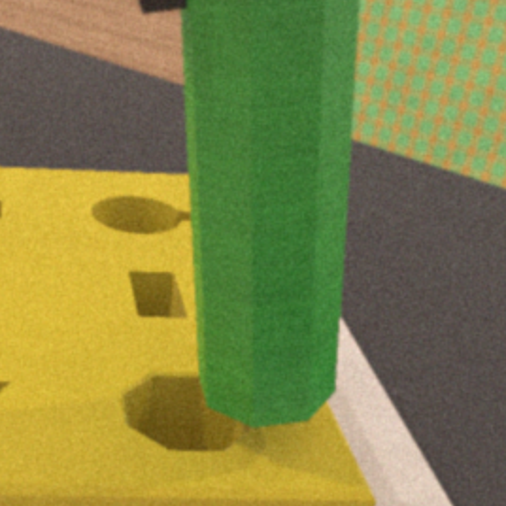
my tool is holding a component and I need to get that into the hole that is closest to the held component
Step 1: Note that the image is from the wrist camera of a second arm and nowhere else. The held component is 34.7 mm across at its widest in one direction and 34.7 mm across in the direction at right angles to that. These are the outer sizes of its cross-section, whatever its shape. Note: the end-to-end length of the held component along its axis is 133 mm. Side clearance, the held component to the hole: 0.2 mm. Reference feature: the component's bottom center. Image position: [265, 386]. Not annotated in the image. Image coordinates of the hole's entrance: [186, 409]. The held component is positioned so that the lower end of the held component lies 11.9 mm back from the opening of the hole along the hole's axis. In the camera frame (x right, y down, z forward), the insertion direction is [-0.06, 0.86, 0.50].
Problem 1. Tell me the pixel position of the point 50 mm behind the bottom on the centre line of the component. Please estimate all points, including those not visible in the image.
[265, 229]

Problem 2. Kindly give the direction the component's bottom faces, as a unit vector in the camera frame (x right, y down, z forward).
[0.12, 0.82, 0.55]

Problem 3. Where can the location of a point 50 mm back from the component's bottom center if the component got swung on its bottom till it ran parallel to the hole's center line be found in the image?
[299, 222]

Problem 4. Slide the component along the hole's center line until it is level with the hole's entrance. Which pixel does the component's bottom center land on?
[258, 420]

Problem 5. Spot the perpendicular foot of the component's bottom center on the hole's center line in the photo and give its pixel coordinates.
[192, 375]

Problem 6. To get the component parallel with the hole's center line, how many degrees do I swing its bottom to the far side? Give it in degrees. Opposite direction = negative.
-6

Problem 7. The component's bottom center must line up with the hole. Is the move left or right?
Left

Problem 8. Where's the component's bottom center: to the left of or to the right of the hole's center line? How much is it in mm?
Right, 20.2 mm

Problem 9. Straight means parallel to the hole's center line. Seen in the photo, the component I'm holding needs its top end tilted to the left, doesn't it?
No
